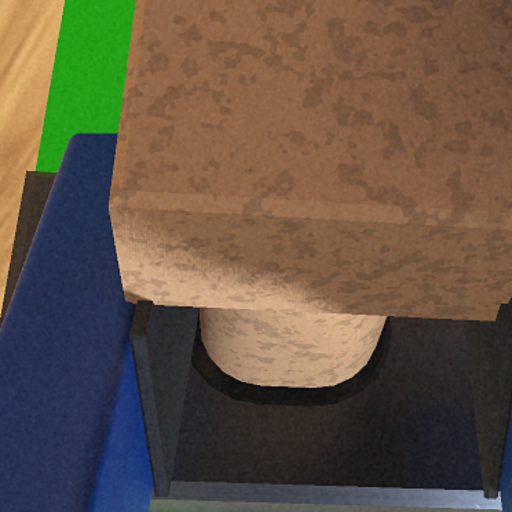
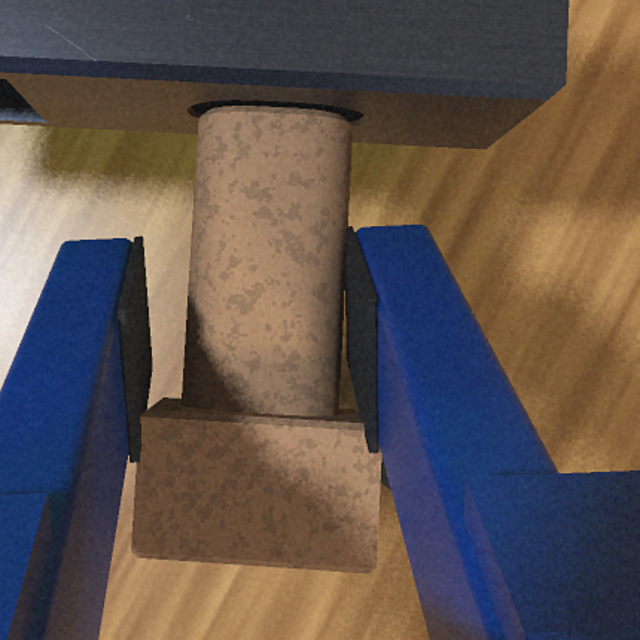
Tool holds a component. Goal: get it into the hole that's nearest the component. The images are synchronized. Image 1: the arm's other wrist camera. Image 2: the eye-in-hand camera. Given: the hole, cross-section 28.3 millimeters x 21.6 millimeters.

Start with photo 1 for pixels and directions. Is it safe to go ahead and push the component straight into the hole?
Yes. It's lined up and straight, so guide it straight in.
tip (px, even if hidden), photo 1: [289, 326]
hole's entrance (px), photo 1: [288, 326]
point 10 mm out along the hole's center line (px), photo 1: [292, 299]
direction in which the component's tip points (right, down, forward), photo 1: [-0.12, 0.49, 0.86]
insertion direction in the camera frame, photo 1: [-0.12, 0.49, 0.87]
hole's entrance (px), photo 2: [276, 115]
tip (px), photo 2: [275, 116]
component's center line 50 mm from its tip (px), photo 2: [258, 423]
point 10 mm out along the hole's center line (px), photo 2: [273, 176]
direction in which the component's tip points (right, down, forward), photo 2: [0.06, -0.99, 0.08]
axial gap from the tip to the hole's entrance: 0.2 mm
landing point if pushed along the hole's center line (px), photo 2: [275, 115]
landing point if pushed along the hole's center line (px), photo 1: [289, 326]
